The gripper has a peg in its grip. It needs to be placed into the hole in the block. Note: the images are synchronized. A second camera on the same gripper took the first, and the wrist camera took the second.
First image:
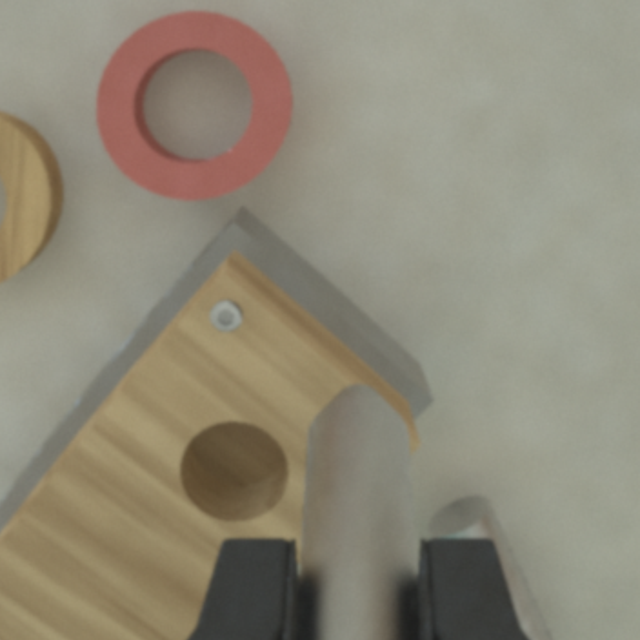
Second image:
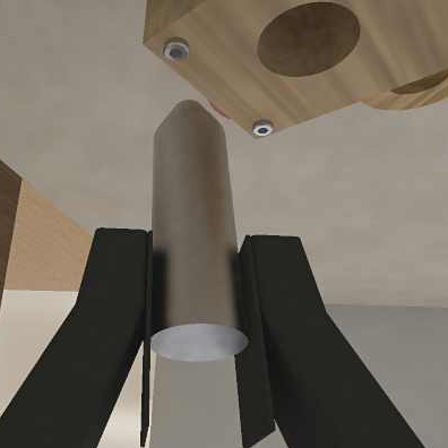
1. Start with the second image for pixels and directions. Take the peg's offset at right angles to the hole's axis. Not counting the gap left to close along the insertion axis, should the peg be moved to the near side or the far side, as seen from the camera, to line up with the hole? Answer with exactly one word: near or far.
near
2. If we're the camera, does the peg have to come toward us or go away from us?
toward us
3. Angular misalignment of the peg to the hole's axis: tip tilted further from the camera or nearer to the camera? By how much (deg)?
further, 17°
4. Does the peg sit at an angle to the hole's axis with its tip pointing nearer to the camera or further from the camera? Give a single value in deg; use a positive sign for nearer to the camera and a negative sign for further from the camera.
-17
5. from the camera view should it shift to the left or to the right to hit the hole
to the right
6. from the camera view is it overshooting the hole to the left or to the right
to the left
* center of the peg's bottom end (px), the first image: (358, 402)
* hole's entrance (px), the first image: (234, 472)
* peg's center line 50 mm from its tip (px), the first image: (358, 620)
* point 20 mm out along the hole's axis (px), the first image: (226, 518)
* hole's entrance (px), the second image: (306, 43)
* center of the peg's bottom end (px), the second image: (188, 113)
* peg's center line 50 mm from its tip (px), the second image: (195, 285)
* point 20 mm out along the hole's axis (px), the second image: (307, 124)
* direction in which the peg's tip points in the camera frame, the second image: [0.02, -0.85, 0.53]
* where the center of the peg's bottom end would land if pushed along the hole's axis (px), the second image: (189, 84)
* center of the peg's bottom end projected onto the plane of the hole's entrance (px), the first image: (355, 387)
